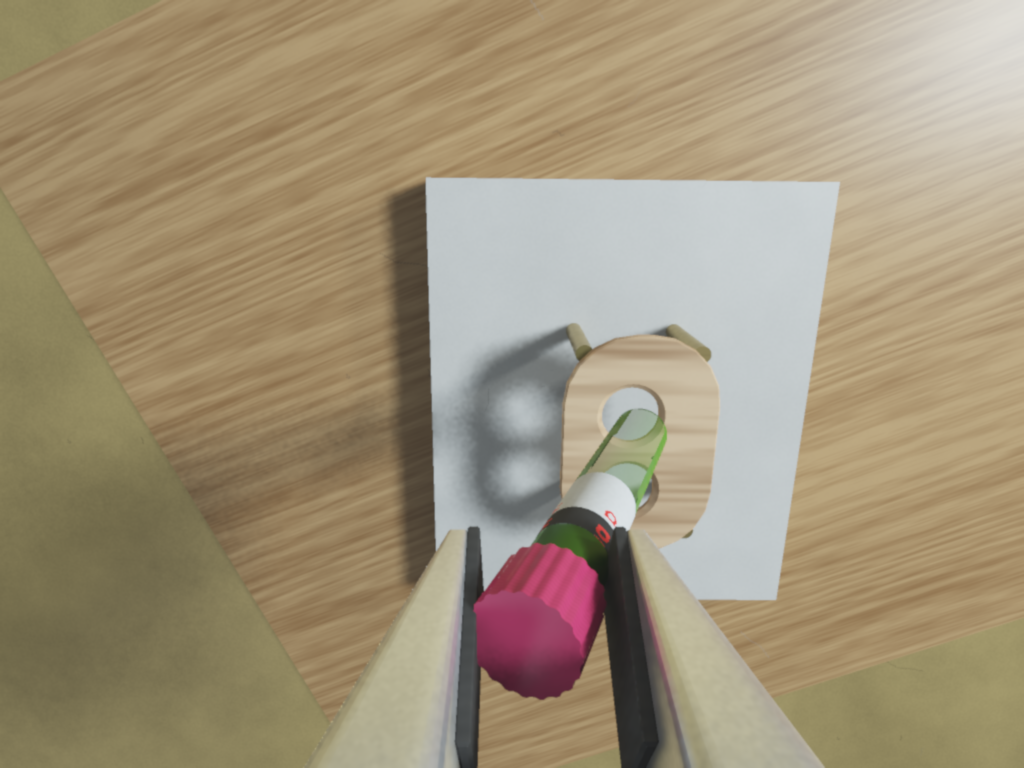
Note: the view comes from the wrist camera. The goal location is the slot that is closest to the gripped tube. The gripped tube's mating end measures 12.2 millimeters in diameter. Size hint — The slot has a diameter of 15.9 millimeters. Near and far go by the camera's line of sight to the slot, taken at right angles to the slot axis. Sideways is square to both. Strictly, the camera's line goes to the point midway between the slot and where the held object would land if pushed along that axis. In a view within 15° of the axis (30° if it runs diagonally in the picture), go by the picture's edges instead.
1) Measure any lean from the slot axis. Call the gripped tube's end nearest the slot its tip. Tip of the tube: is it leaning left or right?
Right.

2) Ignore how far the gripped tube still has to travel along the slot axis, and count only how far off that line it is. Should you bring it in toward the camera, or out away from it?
Out away from it

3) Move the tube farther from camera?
Yes

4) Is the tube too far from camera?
No
